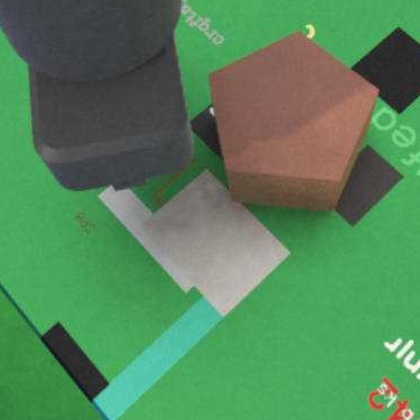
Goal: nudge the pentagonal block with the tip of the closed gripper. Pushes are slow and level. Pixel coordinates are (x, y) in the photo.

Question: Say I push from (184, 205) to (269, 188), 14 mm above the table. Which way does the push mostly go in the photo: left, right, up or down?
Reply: right

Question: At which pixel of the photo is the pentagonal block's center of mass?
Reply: (289, 125)

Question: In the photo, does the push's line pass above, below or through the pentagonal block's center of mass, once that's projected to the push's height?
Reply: Below it

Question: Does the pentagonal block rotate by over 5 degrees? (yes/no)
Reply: yes
